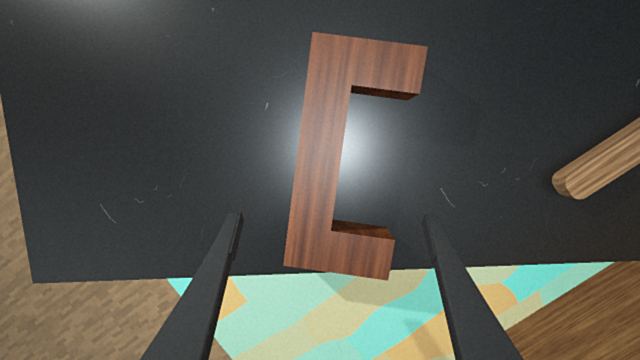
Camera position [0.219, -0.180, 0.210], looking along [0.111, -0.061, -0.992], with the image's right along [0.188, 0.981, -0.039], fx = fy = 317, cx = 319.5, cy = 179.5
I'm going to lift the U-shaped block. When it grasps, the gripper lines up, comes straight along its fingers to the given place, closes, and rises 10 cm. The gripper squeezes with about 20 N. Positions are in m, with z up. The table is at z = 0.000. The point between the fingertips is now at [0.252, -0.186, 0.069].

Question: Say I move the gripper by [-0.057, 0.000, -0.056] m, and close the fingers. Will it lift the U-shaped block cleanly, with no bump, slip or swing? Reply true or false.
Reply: true
